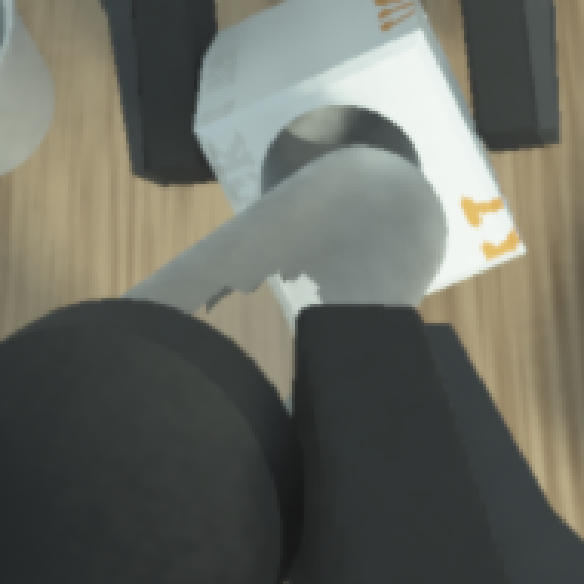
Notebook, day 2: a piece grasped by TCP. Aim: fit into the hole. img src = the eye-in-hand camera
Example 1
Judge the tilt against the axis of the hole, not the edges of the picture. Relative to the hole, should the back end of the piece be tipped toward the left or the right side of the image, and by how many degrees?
Toward the right side, 10 degrees
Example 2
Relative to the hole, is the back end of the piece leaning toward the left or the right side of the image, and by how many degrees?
Toward the left side, 10 degrees
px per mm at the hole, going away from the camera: 7.2
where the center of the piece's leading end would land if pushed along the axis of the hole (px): (356, 176)
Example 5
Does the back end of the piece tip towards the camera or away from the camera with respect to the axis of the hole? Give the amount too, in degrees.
towards, 12°
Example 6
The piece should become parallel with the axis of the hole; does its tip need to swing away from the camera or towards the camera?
towards
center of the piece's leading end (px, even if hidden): (363, 230)
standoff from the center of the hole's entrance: 21 mm
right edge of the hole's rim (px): (423, 173)
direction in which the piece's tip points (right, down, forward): [0.26, -0.02, 0.96]
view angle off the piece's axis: 12°
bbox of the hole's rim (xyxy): [260, 103, 424, 259]
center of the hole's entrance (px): (342, 182)
